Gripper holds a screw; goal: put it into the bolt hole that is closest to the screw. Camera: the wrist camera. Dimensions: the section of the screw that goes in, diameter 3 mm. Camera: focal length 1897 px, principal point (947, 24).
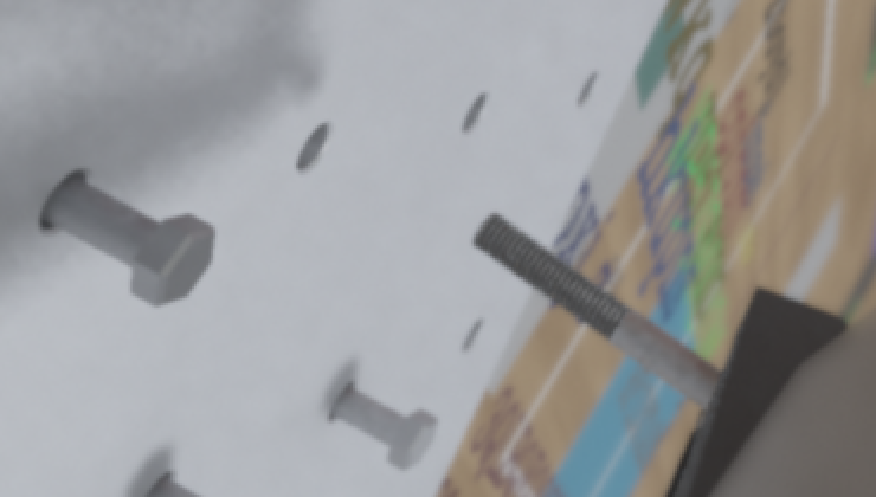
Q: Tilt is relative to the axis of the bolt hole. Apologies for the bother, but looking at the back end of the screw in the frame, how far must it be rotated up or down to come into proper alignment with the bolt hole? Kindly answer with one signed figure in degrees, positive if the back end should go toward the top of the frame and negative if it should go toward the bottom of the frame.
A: +7°
